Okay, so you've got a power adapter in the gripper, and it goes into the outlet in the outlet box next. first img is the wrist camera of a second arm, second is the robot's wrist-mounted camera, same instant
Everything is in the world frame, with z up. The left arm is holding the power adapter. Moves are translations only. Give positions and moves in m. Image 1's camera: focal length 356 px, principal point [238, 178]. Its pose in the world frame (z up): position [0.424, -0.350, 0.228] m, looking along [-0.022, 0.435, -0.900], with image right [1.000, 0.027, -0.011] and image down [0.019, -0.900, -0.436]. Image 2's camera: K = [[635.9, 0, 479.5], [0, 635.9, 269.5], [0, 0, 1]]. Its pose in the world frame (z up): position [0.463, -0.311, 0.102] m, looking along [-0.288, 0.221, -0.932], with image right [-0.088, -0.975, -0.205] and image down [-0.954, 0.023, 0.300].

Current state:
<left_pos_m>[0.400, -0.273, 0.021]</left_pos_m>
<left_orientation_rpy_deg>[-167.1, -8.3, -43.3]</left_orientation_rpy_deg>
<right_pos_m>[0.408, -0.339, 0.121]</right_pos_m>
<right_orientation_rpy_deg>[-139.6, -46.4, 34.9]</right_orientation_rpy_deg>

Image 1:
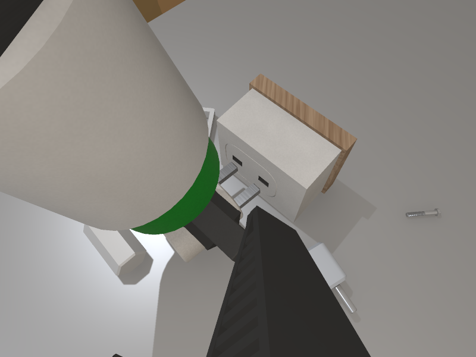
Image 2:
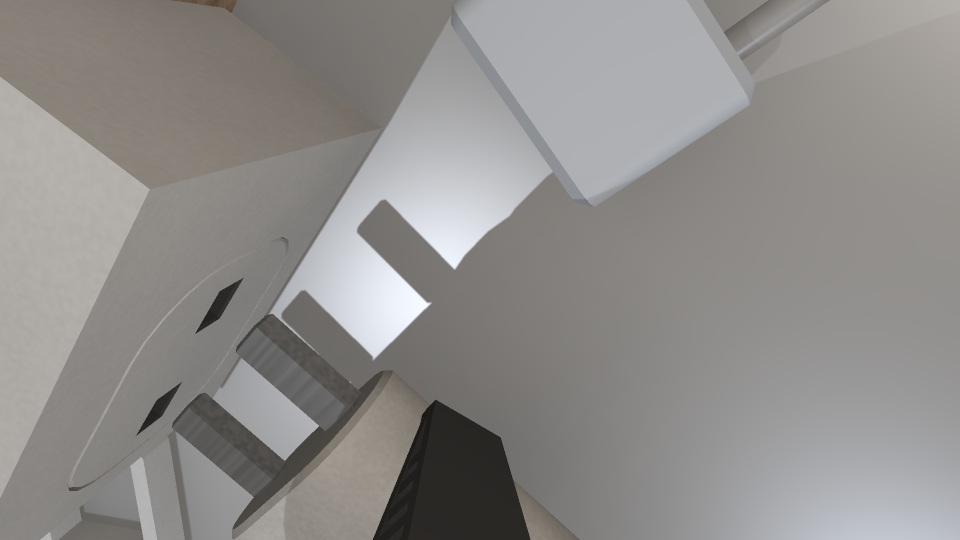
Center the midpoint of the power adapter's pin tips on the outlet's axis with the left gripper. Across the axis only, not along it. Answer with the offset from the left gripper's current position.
[0.000, 0.000, 0.001]
